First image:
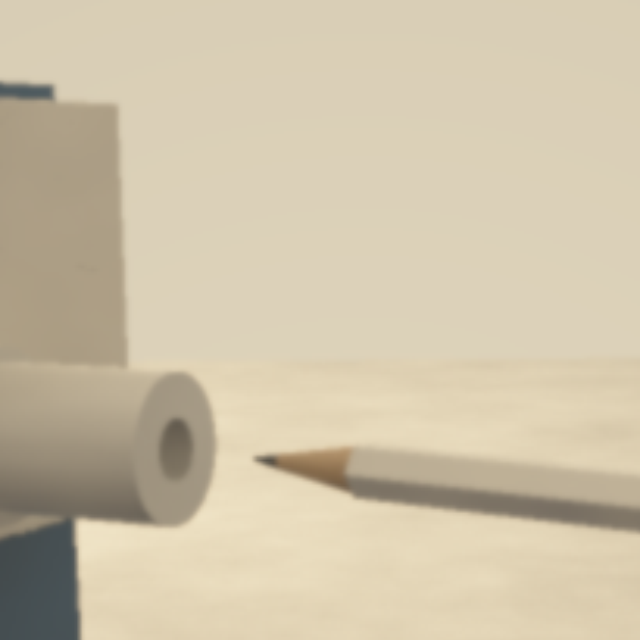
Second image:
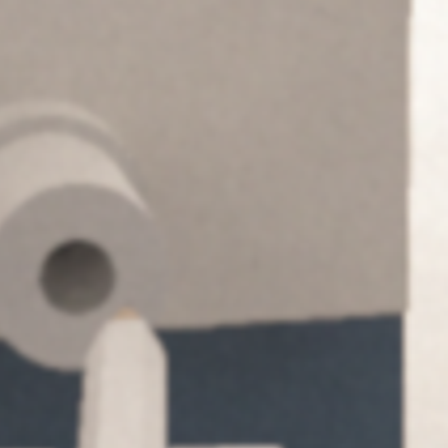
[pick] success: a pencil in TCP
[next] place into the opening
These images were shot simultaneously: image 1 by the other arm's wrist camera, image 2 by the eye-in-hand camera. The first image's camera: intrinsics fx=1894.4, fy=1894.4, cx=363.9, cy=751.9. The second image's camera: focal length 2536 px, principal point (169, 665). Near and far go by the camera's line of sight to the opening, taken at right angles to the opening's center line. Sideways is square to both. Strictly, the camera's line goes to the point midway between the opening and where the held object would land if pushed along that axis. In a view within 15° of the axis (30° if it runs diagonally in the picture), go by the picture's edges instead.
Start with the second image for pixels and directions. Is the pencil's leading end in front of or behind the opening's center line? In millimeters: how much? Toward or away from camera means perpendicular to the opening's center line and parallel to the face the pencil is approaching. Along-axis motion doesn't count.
2.6 mm behind
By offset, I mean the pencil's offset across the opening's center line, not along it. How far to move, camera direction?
2.6 mm toward the camera.
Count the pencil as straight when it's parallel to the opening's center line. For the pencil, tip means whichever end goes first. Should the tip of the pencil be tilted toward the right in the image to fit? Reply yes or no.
no
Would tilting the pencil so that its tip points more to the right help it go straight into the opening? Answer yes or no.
no
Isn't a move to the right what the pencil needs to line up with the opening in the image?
No
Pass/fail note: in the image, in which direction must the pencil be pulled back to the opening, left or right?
Left
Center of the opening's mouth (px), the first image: (176, 450)
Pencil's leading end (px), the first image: (255, 459)
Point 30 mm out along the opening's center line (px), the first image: (390, 465)
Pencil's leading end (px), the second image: (127, 307)
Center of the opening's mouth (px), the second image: (77, 277)
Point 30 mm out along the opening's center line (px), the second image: (117, 355)
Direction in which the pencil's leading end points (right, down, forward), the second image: [-0.01, -0.39, 0.92]
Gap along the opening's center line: 9.2 mm
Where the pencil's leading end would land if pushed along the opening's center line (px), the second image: (114, 285)
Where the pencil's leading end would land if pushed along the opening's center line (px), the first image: (192, 454)
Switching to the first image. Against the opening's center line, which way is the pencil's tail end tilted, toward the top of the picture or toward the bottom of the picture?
Down
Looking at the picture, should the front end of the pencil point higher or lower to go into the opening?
lower
